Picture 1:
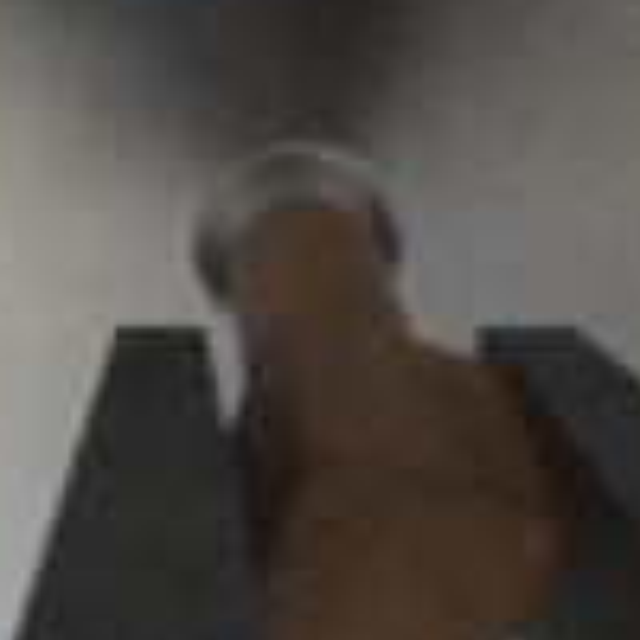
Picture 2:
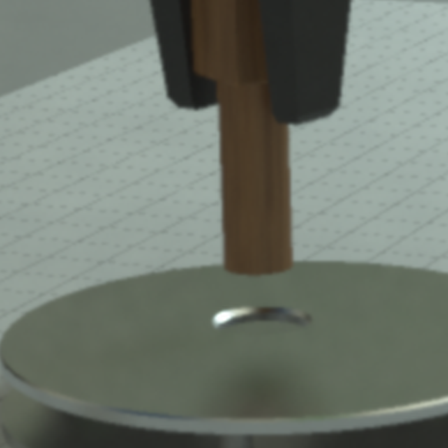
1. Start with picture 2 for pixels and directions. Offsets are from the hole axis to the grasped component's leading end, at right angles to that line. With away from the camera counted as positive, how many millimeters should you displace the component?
0.9 mm
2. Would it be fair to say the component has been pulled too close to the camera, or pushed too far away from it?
pulled
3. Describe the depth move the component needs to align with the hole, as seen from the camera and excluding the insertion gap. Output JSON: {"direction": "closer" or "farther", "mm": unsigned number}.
{"direction": "farther", "mm": 0.9}
